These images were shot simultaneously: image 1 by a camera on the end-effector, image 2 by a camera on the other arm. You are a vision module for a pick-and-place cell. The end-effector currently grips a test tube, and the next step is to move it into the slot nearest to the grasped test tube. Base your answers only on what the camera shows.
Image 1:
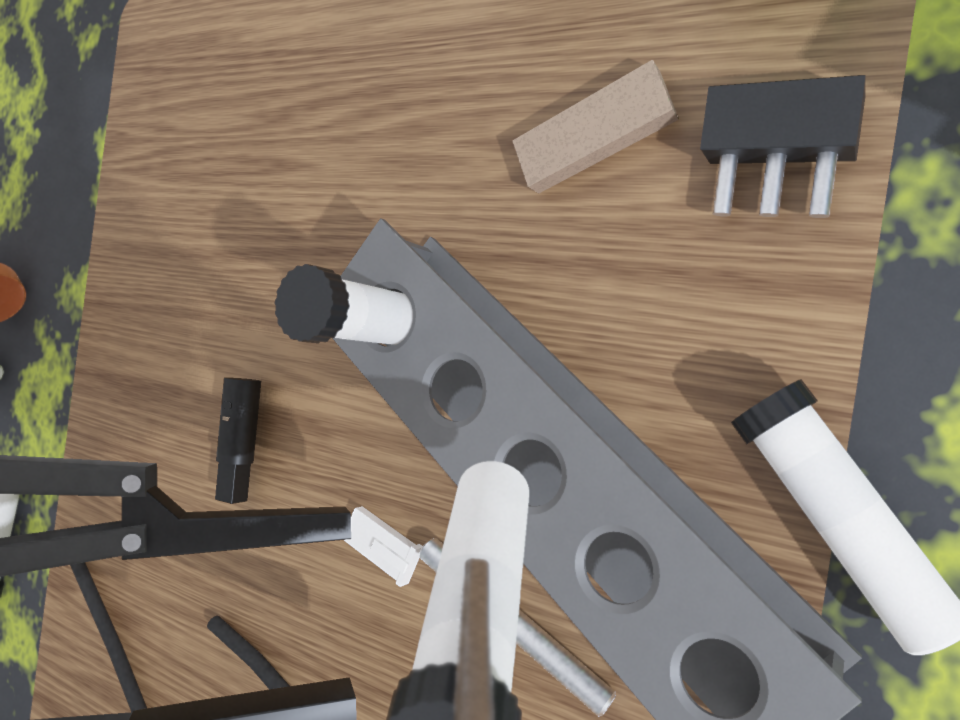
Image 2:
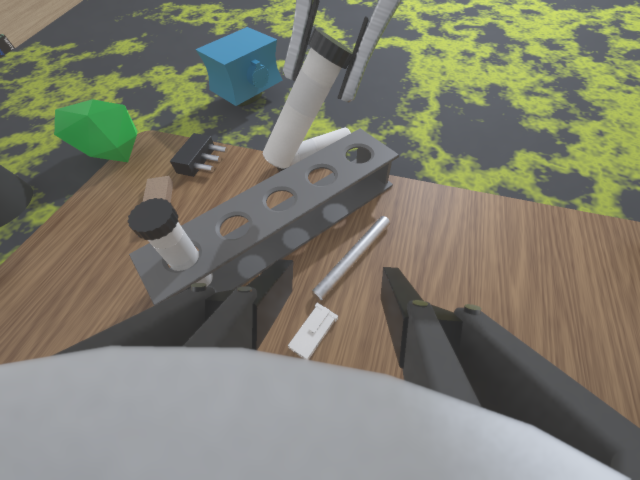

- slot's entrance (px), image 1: [528, 473]
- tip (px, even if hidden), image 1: [493, 488]
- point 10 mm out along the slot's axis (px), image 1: [512, 477]
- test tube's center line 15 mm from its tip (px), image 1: [486, 530]
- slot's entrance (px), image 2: [280, 198]
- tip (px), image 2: [275, 160]
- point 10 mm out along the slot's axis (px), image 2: [277, 187]
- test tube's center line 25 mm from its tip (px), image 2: [295, 120]
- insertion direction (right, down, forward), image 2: [0.04, 0.57, 0.82]
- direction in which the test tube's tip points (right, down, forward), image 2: [-0.49, 0.68, 0.55]
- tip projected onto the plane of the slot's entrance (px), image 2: [282, 194]
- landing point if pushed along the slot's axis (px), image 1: [542, 476]
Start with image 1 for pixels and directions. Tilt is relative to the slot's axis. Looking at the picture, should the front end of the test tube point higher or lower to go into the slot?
lower
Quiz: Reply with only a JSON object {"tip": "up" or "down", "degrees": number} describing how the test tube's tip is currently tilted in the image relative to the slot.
{"tip": "up", "degrees": 33}
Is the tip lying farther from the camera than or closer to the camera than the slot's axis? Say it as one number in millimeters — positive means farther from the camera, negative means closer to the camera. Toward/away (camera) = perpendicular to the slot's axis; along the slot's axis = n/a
-4
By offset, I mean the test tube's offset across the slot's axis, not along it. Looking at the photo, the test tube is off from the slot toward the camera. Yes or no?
Yes
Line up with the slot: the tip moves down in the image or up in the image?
up
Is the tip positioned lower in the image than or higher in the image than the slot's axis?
lower
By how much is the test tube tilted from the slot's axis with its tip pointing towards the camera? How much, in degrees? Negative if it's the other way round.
-13
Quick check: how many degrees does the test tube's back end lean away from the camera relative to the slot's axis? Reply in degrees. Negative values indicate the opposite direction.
-13
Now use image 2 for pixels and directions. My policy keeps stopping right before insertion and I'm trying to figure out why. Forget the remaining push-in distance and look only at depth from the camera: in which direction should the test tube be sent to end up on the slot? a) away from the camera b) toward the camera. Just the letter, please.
b
